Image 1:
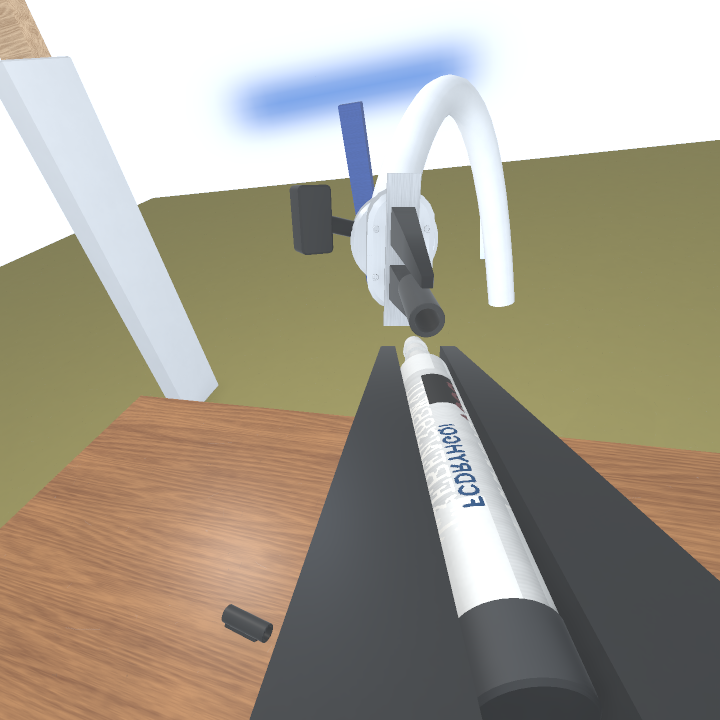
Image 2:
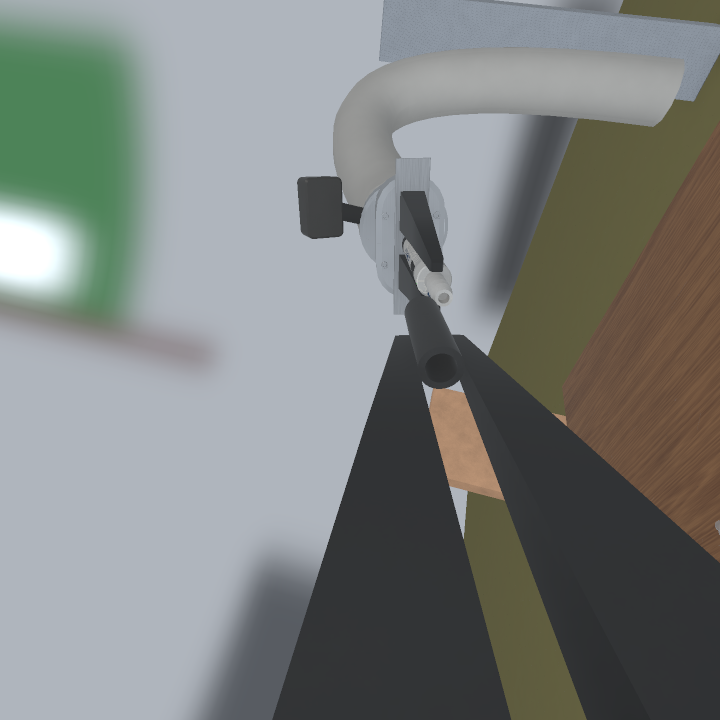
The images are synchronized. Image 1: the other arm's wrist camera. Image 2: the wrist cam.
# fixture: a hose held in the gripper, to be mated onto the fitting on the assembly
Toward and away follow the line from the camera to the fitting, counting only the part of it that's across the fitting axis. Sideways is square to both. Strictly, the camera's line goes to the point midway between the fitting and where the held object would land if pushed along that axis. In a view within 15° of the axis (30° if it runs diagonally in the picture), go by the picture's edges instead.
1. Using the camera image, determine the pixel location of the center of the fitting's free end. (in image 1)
(413, 344)
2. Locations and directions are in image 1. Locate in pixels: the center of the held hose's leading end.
(427, 320)
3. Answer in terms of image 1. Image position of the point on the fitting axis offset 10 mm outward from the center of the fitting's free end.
(410, 335)
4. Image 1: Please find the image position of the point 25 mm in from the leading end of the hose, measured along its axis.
(418, 302)
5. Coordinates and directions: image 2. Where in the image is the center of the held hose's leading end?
(421, 312)
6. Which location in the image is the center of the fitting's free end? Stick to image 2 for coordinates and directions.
(443, 298)
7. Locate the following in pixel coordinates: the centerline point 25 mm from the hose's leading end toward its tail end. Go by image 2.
(429, 334)
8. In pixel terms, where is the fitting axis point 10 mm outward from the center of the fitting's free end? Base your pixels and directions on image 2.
(447, 305)
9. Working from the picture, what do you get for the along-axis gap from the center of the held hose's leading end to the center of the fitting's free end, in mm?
2
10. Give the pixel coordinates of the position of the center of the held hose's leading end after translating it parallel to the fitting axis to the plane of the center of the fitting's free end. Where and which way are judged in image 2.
(421, 310)
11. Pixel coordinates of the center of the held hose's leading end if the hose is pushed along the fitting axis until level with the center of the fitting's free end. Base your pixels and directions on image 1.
(428, 322)
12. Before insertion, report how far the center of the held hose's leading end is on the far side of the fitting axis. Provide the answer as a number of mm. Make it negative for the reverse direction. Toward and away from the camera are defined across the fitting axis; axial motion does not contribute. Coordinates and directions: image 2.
1
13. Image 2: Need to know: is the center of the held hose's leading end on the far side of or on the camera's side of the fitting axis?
Far side
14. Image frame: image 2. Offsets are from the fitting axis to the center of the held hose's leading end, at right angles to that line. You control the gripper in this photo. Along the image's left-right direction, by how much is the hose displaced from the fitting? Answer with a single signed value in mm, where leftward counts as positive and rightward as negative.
+10 mm
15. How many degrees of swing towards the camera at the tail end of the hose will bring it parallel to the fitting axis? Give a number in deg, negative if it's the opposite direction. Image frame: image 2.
0
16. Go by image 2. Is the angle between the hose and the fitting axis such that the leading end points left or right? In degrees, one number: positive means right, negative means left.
0
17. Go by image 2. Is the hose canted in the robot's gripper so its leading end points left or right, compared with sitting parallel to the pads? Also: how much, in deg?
0°
